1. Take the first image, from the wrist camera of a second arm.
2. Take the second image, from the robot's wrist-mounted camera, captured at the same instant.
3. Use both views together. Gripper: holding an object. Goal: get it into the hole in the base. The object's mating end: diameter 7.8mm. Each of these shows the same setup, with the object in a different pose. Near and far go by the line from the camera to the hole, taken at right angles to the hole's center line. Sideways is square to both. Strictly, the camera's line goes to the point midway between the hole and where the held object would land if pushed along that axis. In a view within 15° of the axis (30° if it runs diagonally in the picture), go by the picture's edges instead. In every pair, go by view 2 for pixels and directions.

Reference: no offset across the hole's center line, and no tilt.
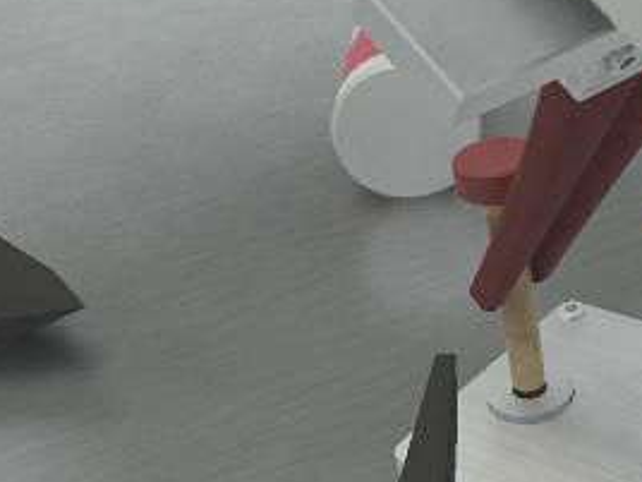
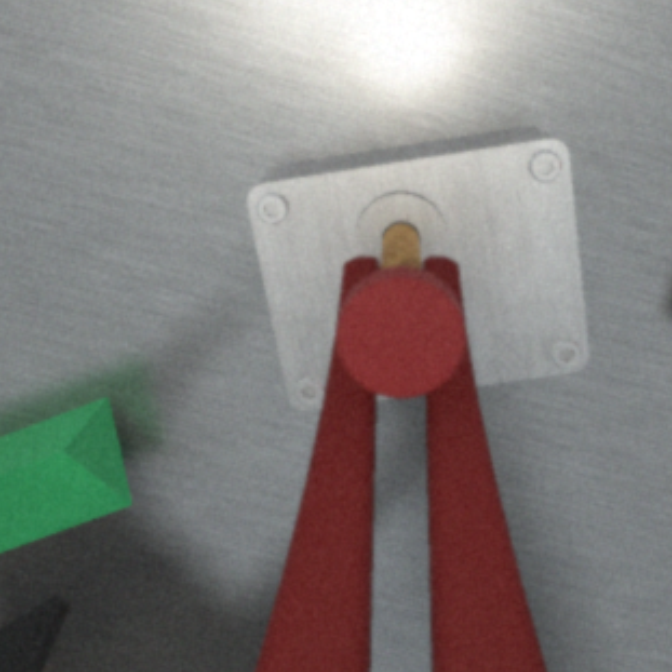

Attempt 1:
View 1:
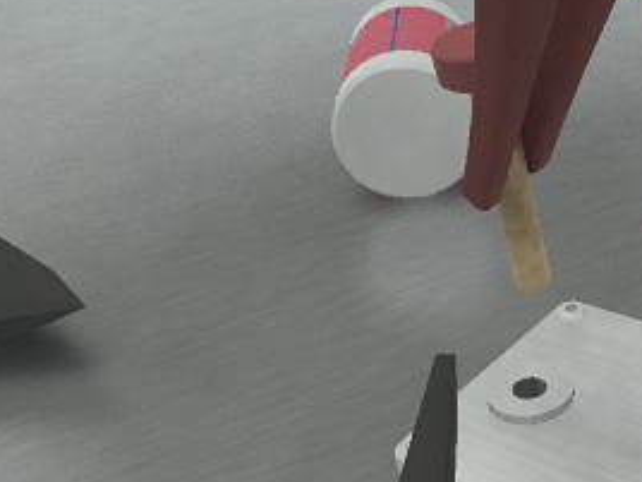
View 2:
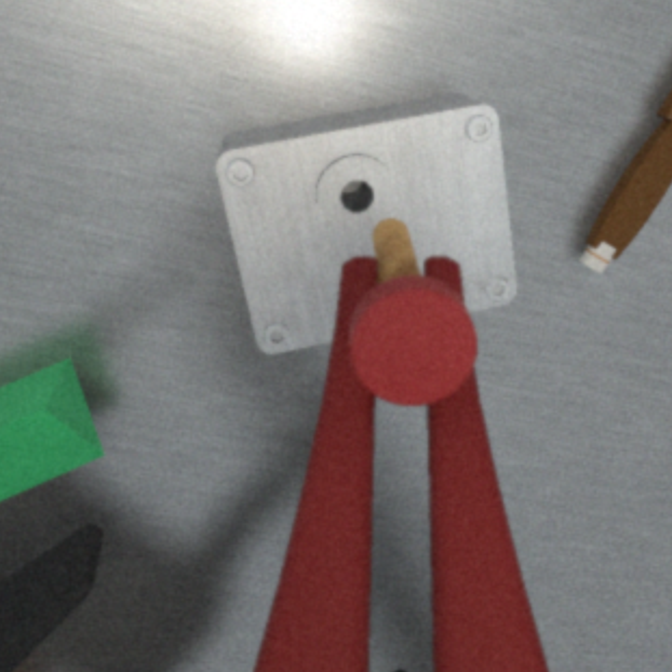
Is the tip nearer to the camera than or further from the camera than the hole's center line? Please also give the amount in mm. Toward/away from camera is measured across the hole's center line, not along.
further, 3 mm
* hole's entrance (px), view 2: [357, 196]

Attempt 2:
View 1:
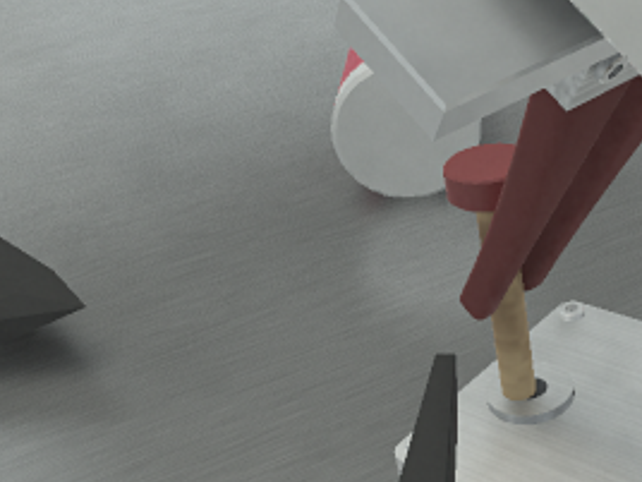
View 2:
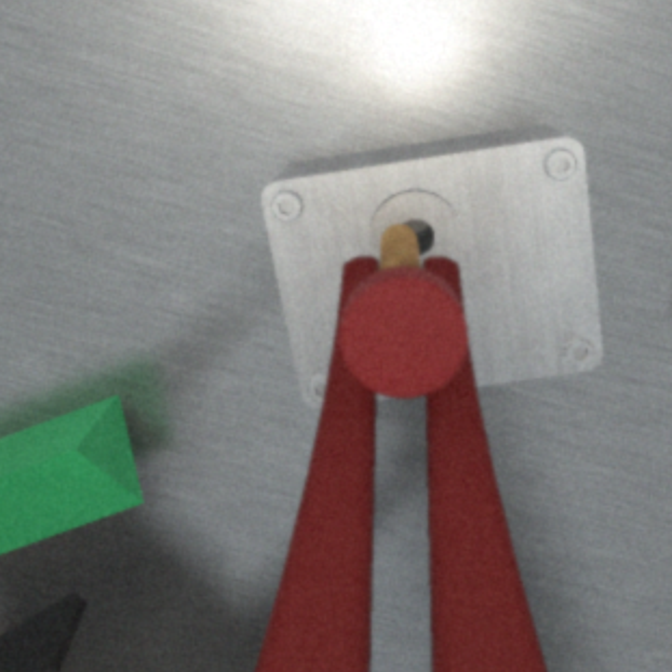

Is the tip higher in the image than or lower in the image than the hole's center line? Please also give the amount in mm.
0 mm

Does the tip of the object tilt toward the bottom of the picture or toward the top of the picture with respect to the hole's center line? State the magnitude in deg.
0°
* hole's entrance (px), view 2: [415, 237]

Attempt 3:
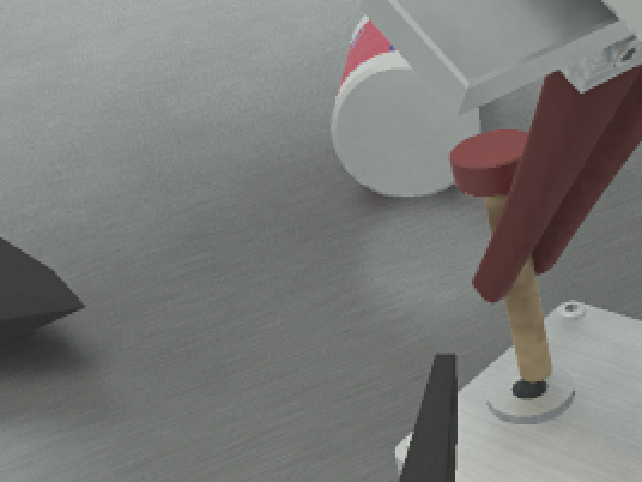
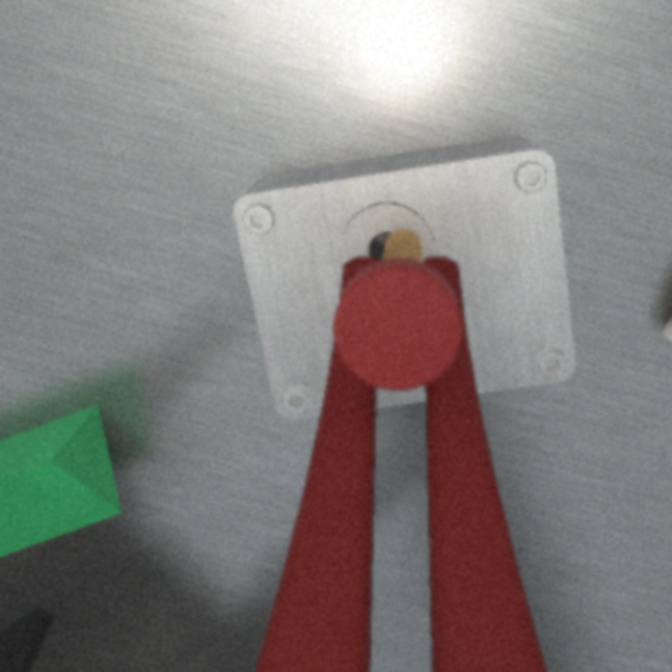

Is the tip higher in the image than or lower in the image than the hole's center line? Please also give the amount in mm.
higher, 1 mm

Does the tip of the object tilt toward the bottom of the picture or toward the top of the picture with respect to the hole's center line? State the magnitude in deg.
down, 3°
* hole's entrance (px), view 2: [387, 249]

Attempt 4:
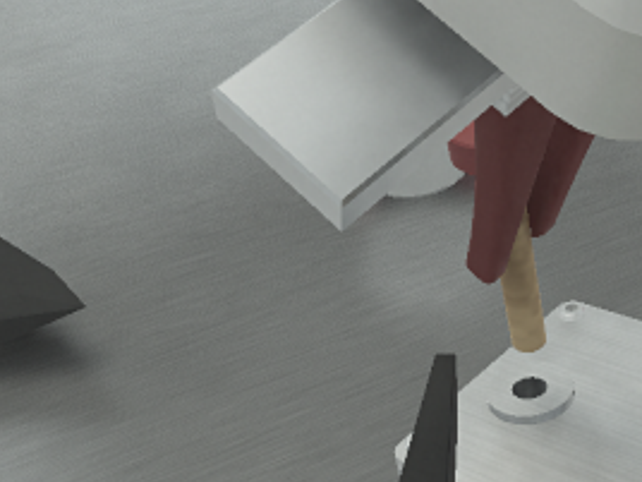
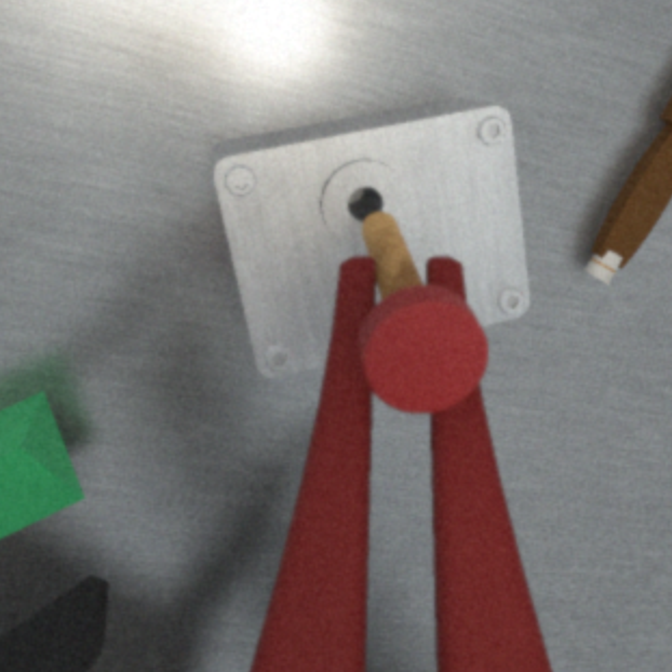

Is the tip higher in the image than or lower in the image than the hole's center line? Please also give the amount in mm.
lower, 2 mm

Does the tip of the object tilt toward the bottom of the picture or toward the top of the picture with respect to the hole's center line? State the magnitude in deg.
up, 6°
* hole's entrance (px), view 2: [365, 204]

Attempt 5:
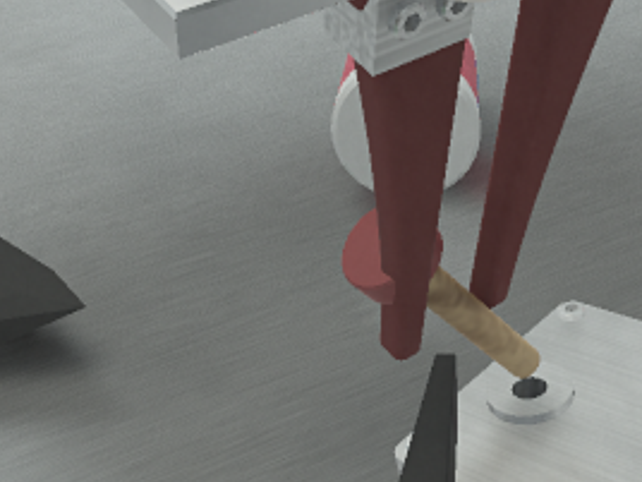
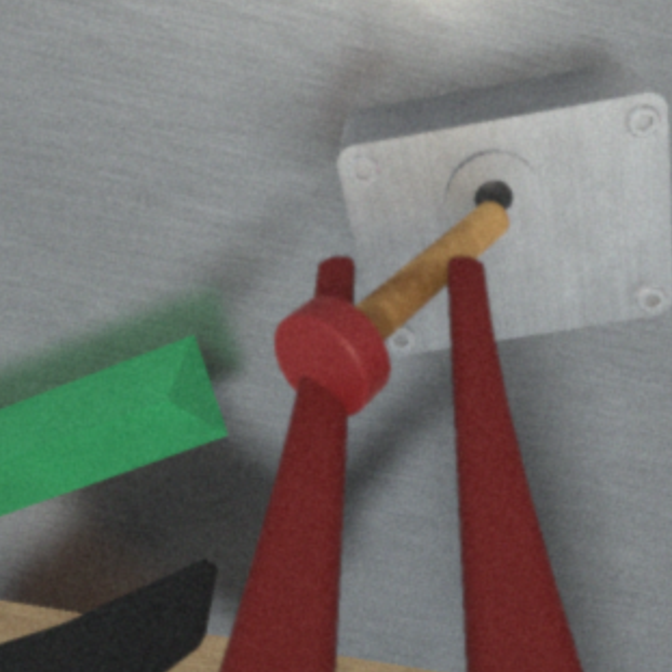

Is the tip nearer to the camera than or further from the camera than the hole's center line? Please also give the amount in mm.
further, 1 mm
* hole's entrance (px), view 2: [493, 198]
